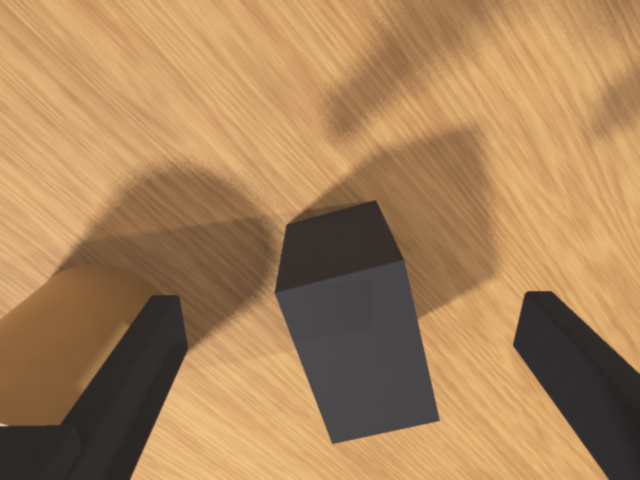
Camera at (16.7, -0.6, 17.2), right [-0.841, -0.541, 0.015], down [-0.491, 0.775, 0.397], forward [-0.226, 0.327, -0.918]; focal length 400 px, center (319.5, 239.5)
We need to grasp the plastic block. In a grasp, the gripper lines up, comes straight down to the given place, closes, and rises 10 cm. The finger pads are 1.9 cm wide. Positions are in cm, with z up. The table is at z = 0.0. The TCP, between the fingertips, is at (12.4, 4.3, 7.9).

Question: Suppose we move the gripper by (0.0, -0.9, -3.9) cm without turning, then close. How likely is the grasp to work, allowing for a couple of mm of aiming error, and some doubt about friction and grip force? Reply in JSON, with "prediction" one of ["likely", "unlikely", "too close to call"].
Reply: {"prediction": "too close to call"}
